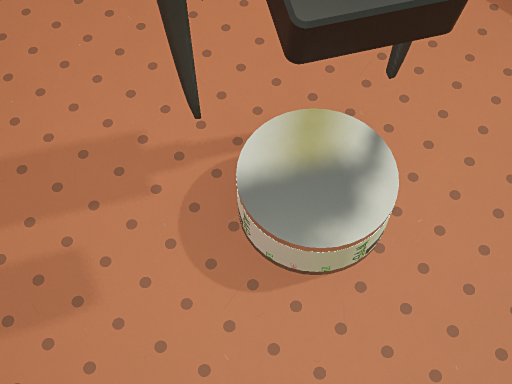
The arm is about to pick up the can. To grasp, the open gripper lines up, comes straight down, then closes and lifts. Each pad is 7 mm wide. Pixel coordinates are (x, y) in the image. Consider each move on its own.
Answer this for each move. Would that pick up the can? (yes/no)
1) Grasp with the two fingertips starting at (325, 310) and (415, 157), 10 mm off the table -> no
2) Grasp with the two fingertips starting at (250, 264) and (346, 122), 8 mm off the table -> yes
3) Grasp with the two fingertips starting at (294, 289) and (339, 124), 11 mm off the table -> yes
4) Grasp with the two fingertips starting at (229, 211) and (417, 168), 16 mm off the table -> yes
